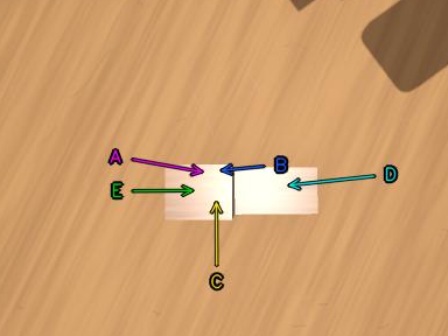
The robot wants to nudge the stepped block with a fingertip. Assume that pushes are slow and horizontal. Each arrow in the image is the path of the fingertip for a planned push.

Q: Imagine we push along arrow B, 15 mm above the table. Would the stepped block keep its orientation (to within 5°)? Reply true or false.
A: false
